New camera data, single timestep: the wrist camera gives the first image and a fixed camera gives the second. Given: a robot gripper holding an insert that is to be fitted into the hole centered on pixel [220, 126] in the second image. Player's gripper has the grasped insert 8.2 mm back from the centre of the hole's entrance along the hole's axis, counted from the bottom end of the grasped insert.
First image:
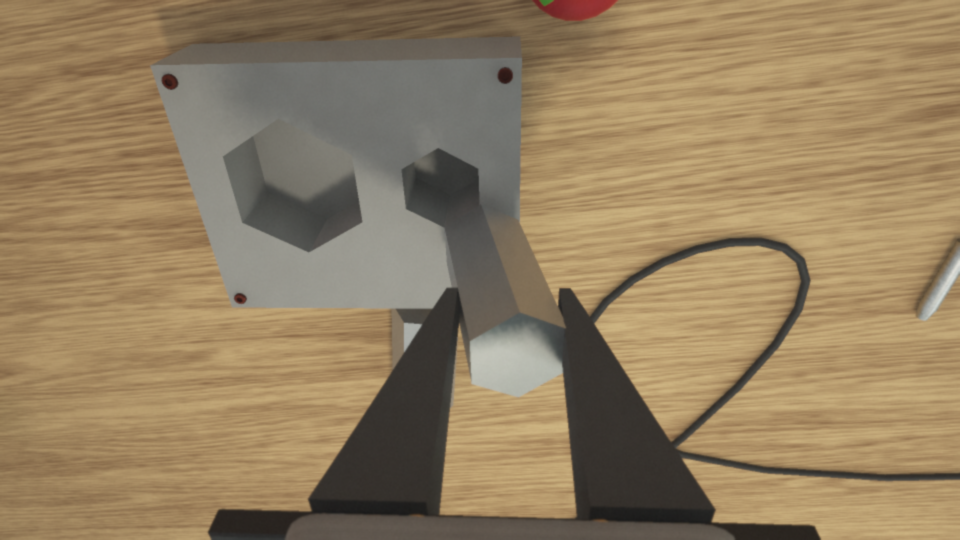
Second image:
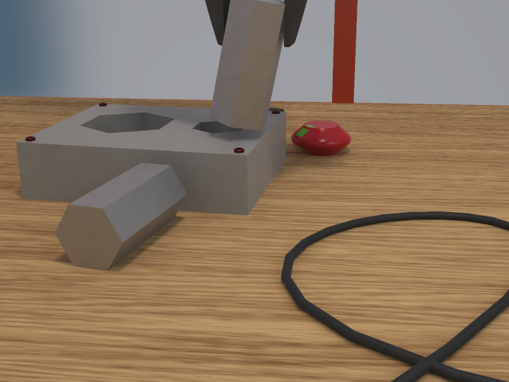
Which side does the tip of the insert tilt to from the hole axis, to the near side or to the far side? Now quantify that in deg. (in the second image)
far side, 3 deg
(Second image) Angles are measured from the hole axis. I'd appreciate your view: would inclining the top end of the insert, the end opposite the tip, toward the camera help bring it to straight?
No
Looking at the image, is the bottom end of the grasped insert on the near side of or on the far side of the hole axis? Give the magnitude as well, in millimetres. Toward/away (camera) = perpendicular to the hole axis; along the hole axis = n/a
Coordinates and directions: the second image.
near side, 21.8 mm
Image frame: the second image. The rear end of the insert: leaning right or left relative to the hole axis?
right
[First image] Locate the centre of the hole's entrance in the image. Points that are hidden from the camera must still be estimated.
(441, 189)
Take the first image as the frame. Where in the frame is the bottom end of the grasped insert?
(482, 242)
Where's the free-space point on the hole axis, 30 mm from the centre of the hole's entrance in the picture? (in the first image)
(432, 228)
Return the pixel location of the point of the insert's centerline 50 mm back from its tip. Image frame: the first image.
(507, 322)
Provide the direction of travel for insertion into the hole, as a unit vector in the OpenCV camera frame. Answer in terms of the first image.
[0.05, -0.56, 0.83]
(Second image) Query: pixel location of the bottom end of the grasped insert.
(237, 120)
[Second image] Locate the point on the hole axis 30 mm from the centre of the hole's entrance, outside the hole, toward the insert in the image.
(219, 74)
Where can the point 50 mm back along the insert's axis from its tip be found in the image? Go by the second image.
(255, 29)
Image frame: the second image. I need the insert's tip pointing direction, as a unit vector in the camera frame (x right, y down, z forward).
[-0.19, 0.92, 0.34]
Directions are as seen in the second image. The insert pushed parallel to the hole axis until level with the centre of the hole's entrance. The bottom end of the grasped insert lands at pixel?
(238, 135)
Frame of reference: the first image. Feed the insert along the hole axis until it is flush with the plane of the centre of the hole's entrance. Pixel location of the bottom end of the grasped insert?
(482, 231)
